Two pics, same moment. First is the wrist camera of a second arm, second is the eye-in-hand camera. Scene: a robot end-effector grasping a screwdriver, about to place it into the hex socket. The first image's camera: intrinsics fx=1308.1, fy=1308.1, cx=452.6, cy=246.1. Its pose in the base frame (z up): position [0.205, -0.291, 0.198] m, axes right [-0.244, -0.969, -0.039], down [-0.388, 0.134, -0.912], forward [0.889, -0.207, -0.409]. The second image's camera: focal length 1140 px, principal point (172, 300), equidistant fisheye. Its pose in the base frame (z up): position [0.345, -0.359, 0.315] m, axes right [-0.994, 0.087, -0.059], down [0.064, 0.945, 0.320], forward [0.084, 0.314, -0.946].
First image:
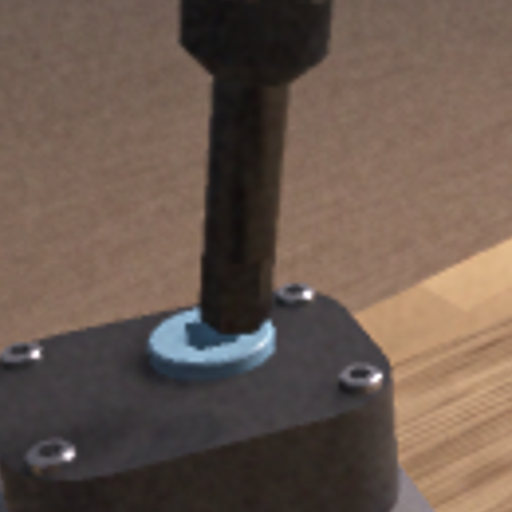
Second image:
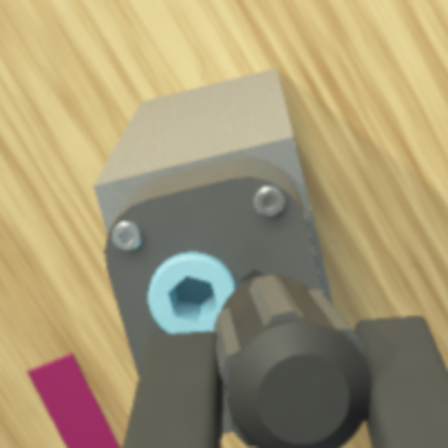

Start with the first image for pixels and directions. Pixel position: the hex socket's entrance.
(210, 332)
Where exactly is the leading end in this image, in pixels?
(234, 321)
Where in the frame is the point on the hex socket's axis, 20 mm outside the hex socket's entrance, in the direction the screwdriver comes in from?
(191, 188)
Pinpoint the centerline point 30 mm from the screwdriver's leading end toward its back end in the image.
(251, 83)
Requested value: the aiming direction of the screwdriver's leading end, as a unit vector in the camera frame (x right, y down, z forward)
[-0.13, 0.89, 0.43]
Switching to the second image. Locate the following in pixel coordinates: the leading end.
(256, 293)
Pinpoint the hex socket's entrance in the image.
(192, 299)
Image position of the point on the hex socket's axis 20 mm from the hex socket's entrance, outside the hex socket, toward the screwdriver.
(187, 338)
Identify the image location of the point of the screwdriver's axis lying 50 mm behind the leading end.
(282, 351)
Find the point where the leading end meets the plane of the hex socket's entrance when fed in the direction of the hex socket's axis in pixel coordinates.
(255, 281)
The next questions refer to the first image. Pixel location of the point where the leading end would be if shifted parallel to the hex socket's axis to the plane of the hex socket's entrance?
(240, 371)
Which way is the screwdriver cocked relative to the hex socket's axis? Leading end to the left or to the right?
Left
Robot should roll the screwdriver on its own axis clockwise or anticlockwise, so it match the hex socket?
anticlockwise
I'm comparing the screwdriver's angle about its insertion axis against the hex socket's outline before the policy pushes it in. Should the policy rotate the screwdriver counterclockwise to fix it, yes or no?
Yes.
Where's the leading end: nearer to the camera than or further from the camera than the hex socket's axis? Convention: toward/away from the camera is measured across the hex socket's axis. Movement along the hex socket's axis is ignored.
Nearer
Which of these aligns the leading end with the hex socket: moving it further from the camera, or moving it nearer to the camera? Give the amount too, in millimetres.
Further, 11.4 mm
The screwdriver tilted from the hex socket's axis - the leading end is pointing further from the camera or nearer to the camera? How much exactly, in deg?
Further, 3.7 degrees
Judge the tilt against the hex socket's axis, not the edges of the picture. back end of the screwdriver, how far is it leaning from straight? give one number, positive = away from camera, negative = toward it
-3.7°
